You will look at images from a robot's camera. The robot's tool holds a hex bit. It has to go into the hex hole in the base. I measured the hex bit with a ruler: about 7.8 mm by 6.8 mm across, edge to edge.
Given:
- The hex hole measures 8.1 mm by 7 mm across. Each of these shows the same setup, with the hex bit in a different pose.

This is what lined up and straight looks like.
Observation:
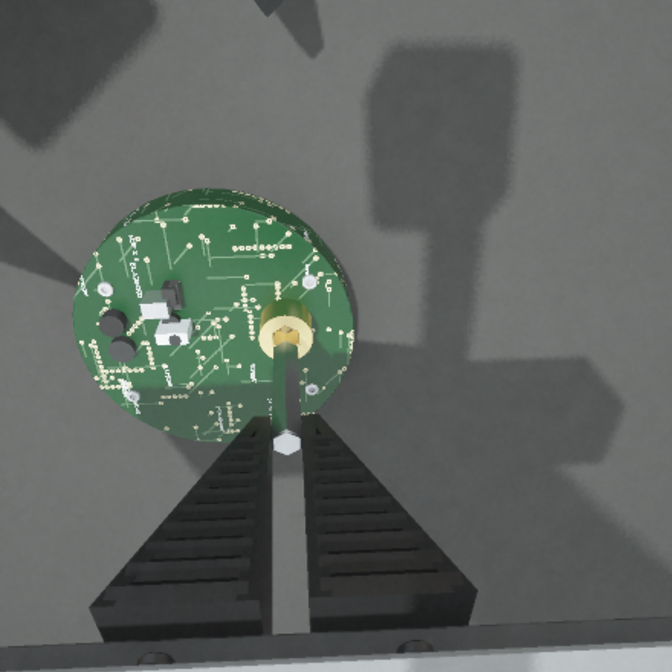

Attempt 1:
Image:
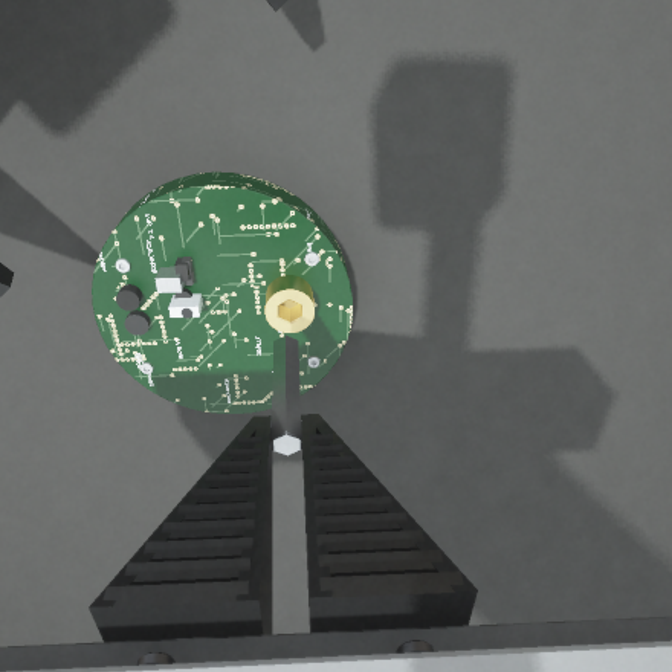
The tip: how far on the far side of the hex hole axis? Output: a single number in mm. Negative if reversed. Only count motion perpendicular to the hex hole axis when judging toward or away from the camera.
-1
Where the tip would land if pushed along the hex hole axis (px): [285, 307]
